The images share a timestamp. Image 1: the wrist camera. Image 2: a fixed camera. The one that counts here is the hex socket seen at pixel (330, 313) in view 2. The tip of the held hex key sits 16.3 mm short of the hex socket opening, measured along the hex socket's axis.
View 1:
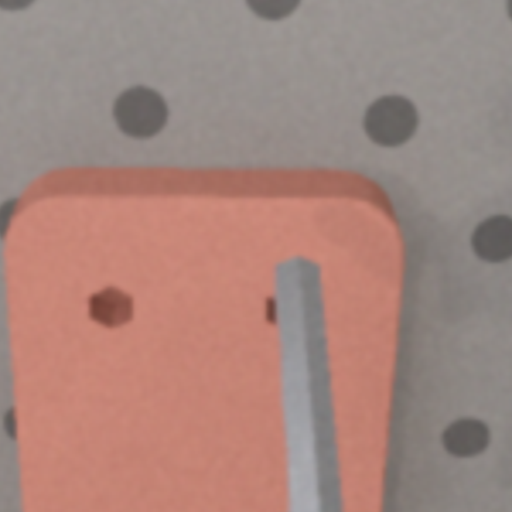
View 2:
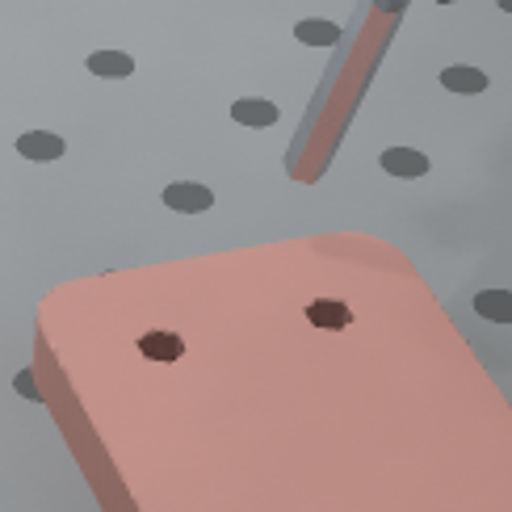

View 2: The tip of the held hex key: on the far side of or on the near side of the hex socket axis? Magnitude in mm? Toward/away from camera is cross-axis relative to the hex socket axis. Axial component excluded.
Far side, 12.9 mm
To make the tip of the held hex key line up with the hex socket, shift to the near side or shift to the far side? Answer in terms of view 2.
Near side
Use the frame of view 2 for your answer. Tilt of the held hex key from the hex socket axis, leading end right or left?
Left
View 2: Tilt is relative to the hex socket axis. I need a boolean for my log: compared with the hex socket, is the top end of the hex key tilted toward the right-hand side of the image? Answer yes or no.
yes
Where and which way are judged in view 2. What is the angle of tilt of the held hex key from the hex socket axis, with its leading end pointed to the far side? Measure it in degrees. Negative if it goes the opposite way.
16
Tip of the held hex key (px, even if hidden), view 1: [296, 271]
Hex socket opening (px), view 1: [287, 310]
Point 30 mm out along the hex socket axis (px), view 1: [298, 418]
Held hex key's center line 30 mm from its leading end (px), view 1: [311, 449]
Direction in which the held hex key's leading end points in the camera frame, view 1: [-0.01, -0.75, 0.66]
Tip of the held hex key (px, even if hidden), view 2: [303, 167]
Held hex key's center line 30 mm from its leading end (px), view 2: [361, 47]
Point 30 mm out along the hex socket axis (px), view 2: [358, 152]
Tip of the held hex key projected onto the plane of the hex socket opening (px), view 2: [289, 253]
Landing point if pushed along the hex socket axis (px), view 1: [290, 221]
